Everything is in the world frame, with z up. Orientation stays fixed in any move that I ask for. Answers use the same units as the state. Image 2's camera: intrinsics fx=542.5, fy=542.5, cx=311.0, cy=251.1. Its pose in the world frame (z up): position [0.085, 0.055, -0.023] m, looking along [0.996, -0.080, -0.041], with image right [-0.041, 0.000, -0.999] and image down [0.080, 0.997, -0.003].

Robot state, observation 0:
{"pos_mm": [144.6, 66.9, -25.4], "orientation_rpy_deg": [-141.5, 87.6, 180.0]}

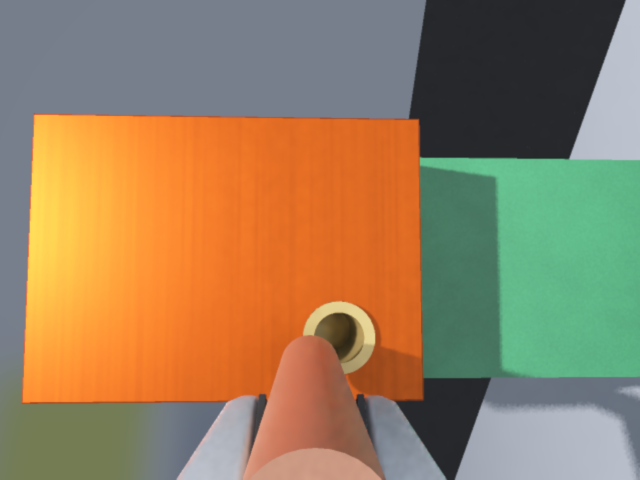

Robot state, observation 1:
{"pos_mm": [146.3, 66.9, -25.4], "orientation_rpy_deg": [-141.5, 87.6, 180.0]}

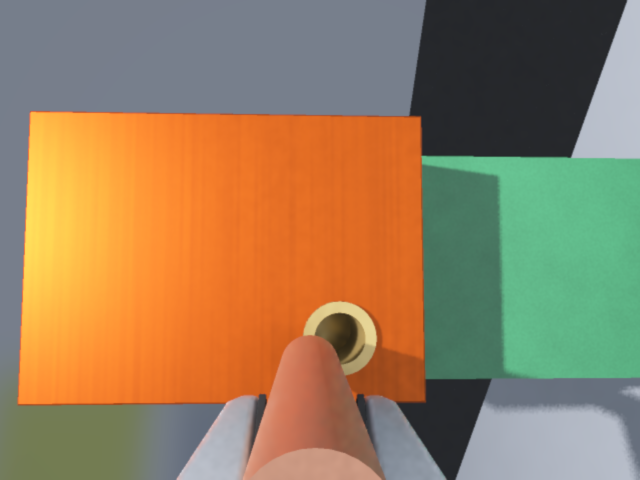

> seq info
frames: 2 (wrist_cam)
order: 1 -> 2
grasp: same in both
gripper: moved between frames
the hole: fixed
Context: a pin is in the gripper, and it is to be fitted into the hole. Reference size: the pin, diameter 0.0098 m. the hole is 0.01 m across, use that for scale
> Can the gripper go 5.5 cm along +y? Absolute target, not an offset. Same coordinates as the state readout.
[146.3, 121.9, -25.4]
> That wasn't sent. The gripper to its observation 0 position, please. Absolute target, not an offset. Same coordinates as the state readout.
[144.6, 66.9, -25.4]
